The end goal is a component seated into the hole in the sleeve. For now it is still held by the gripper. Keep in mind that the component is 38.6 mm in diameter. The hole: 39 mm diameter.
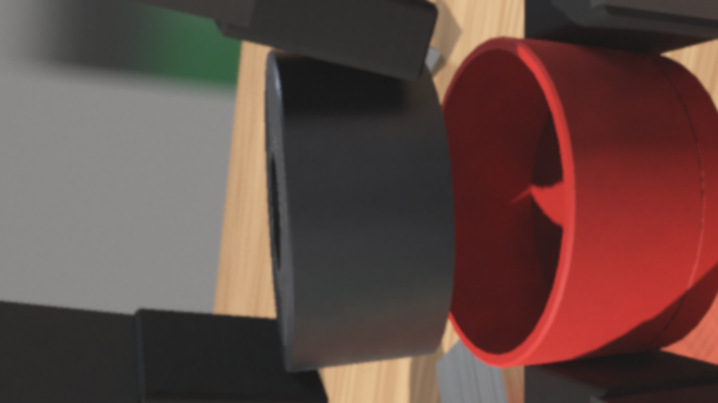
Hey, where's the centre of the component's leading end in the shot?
(415, 204)
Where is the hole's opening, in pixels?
(486, 201)
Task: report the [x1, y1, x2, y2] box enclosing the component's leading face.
[387, 52, 454, 354]
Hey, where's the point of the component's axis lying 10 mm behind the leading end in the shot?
(335, 208)
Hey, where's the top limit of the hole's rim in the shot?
(486, 50)
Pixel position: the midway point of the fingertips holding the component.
(352, 215)
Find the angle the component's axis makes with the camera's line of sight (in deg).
78.0
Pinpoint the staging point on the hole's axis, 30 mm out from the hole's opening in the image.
(238, 201)
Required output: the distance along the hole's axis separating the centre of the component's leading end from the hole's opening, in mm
7.7
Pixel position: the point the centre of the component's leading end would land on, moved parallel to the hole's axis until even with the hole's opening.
(470, 203)
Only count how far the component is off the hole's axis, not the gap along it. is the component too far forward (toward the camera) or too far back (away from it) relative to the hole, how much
too far back, 5.0 mm
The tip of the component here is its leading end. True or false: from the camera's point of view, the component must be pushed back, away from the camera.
False
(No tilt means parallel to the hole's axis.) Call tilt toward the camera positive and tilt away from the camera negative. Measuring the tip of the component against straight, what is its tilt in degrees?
+8.8°
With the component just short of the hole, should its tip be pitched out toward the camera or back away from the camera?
Back away from the camera
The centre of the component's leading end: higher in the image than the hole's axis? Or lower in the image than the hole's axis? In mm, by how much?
0.3 mm lower
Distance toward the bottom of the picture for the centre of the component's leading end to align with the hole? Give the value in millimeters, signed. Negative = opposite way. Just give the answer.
-0.3
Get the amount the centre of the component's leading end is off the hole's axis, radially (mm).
5.0
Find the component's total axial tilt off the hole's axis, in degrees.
9.3
